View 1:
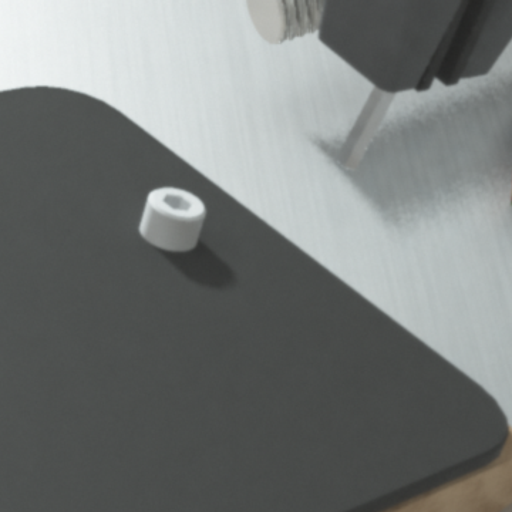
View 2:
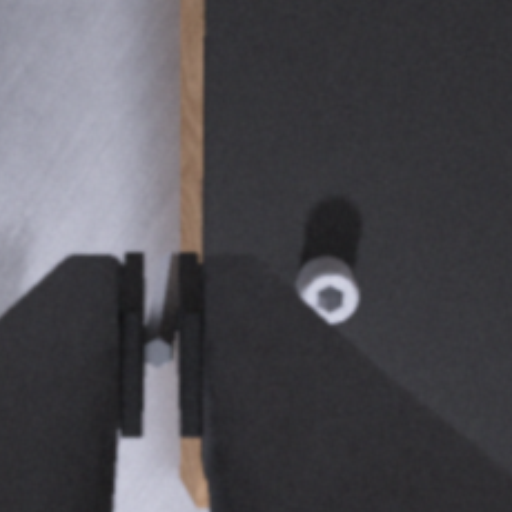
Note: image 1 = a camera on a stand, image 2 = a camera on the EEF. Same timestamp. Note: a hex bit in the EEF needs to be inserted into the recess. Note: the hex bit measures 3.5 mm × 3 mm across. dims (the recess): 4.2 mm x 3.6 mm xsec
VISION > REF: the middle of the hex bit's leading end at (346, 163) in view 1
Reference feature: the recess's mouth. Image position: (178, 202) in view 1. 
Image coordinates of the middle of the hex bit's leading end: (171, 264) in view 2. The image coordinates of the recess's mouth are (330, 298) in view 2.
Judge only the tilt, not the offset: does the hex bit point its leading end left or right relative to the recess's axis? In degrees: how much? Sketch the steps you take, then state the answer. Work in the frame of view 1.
Leading end at (346, 163)
10 mm back along its center line: (377, 104)
If it were straight, that would be at (368, 99)
The difference has a component of 10.4 px right
At about 7.47 px/mm, that's 10.4 / 7.47 = 1.4 mm
Its rear end leans asin(1.4 / 10) = 8° that way, so its leading end points left
Final answer: left, 8°
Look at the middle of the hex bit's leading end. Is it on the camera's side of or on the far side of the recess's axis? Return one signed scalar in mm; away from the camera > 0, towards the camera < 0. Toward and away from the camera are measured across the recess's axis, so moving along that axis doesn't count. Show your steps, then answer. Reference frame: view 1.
View 1: leading end at (346, 163), recess at (178, 202)
View 2: leading end at (171, 264), recess at (330, 298)
Let g be the gap along the axis, d the offset away from view 1's camera, and s the offset to the right in view 1
s ≈ 19.9 mm
In view 1 it looks 11.7 mm out along the axis: 0.88 g + 0.47 d - 0.02 s = 11.7
In view 2 it looks -17.7 mm across the axis (right is positive): -0.95 d - 0.31 s = -17.7
Solving: g = 7.3 mm, d = 12.1 mm
Final answer: 12.1
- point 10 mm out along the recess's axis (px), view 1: (197, 137)
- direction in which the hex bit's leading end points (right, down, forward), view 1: [-0.40, 0.74, 0.54]
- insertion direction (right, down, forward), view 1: [-0.28, 0.81, 0.52]
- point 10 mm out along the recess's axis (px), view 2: (342, 333)
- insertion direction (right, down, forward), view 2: [0.00, -0.33, 0.94]
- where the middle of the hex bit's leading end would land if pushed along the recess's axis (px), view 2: (171, 241)
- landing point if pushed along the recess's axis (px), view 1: (330, 207)
